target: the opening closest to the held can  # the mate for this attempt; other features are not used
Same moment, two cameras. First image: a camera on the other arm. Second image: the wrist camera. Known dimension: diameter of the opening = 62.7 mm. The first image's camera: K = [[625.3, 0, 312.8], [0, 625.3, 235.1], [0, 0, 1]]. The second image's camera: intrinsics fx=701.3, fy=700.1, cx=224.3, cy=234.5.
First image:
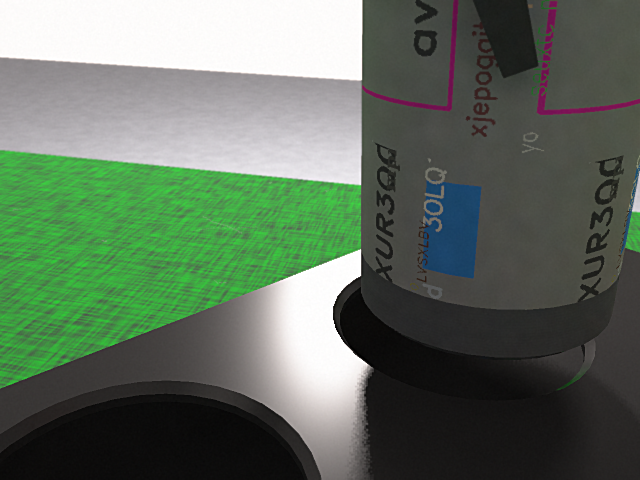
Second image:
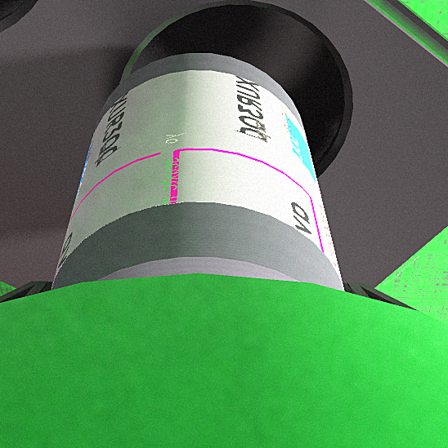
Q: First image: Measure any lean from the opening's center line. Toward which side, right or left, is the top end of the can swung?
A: left
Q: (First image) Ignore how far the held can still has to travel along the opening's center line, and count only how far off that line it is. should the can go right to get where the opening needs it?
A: no
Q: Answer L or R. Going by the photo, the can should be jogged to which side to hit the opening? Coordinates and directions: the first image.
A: L
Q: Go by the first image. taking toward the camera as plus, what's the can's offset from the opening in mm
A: +9.6 mm
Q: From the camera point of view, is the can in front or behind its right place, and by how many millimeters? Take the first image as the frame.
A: In front, 9.6 mm
